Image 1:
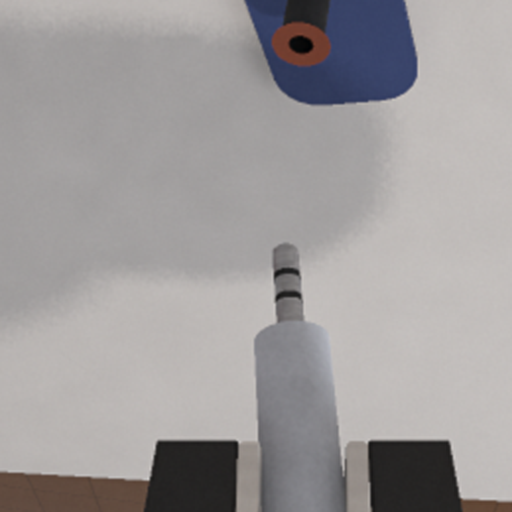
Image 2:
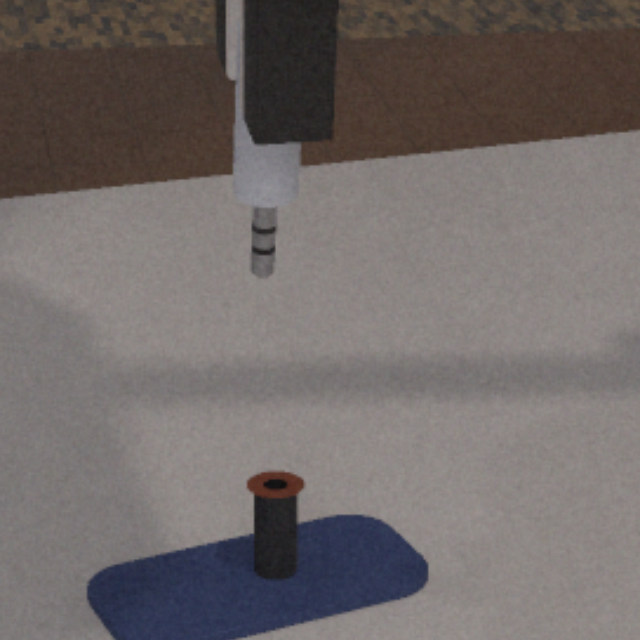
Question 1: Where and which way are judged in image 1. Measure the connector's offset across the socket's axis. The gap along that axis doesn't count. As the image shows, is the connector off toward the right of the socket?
Yes
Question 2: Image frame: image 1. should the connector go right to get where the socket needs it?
no
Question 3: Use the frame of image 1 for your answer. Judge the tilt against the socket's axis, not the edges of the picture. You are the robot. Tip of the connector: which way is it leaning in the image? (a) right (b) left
b
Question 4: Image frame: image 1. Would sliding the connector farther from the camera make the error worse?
Yes
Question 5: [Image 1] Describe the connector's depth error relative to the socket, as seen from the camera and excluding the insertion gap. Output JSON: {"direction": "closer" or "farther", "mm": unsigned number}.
{"direction": "farther", "mm": 2.1}
